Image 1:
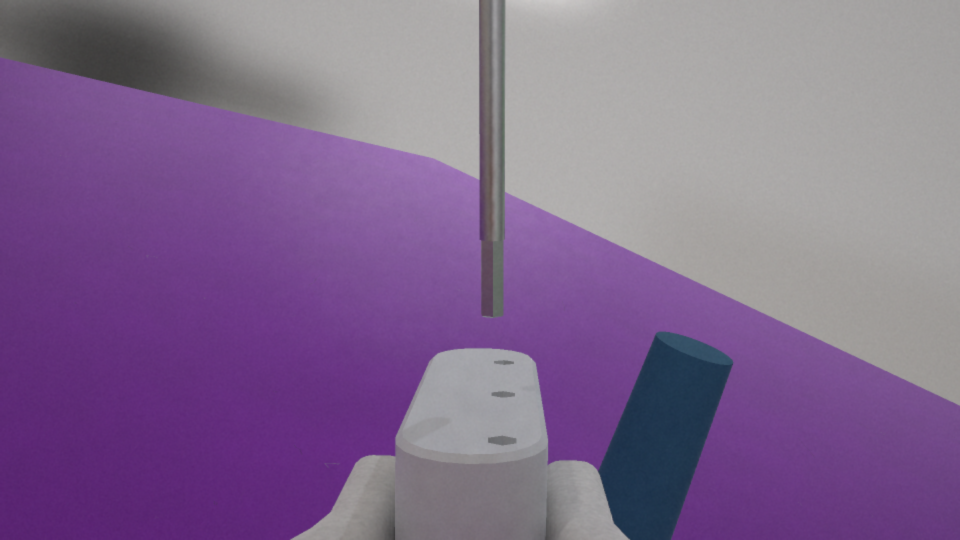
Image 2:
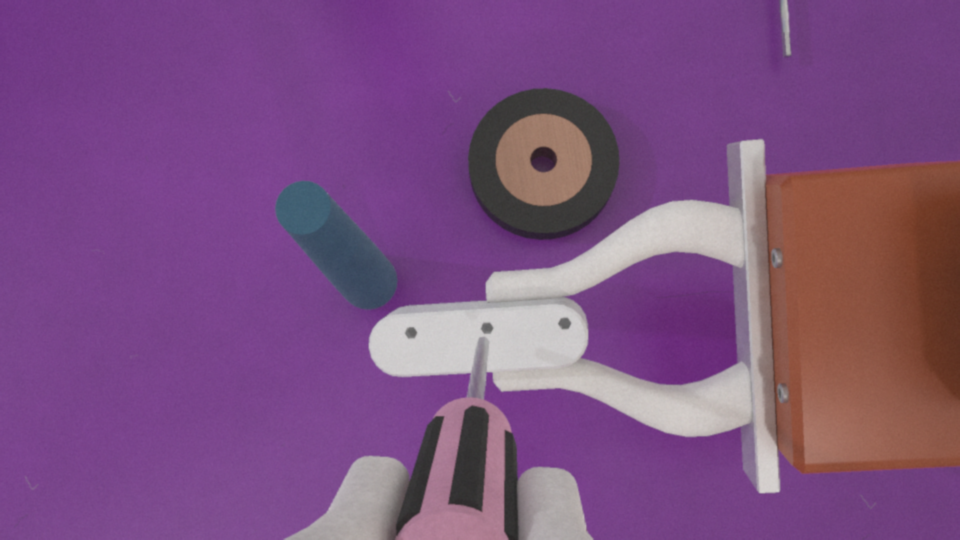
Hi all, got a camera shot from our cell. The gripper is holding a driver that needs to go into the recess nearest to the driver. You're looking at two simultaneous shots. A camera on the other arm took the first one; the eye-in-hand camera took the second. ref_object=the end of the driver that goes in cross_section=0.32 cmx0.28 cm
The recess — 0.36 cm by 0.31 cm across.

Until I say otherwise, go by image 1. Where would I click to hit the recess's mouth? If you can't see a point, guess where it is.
(503, 394)
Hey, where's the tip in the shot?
(492, 315)
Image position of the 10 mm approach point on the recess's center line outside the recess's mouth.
(504, 319)
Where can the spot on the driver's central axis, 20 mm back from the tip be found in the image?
(492, 160)
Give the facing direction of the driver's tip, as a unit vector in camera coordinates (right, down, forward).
[0.00, 0.98, 0.18]
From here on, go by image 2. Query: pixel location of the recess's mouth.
(487, 328)
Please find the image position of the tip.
(483, 342)
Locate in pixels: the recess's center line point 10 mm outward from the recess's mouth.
(482, 335)
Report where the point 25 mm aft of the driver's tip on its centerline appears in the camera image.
(479, 365)
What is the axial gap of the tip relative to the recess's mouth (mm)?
10
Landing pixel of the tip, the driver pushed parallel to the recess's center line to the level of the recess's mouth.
(487, 334)
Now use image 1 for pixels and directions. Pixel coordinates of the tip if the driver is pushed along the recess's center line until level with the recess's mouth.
(490, 394)
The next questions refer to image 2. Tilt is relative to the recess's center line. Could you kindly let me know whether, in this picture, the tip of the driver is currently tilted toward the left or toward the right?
The tip is tilted toward the left.
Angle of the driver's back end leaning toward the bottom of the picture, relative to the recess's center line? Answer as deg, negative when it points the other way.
1
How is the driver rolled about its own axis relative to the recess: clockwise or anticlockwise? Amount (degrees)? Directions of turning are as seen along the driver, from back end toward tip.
5° anticlockwise
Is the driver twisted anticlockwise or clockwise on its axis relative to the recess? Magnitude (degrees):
5° anticlockwise
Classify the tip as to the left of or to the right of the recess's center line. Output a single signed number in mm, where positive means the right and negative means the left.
0
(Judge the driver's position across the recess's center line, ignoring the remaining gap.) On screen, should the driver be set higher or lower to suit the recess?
higher
